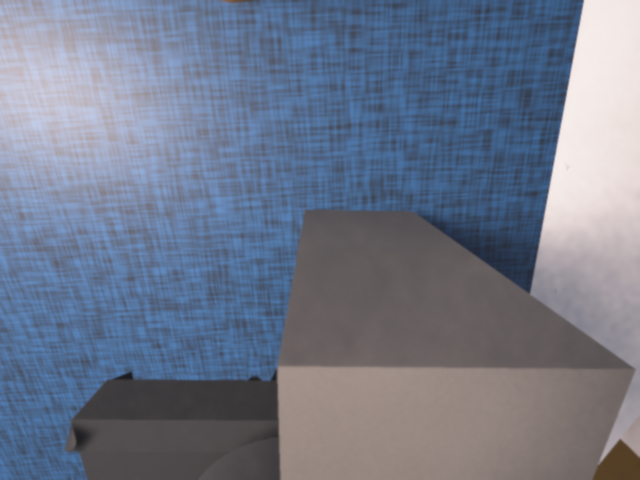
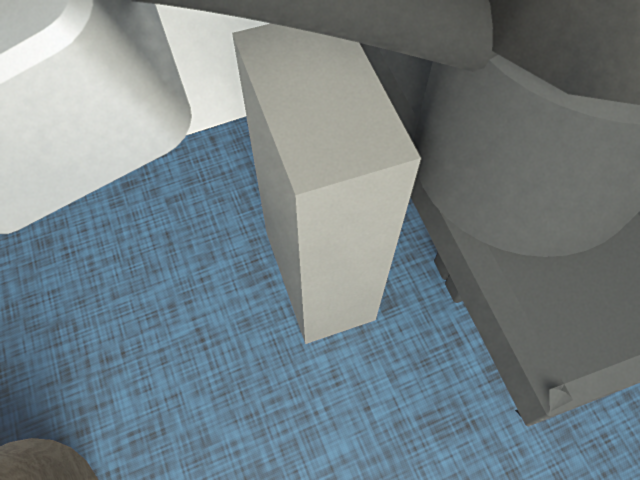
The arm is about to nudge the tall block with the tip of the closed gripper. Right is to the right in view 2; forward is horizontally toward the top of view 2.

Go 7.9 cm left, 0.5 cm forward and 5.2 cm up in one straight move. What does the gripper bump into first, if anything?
The tall block
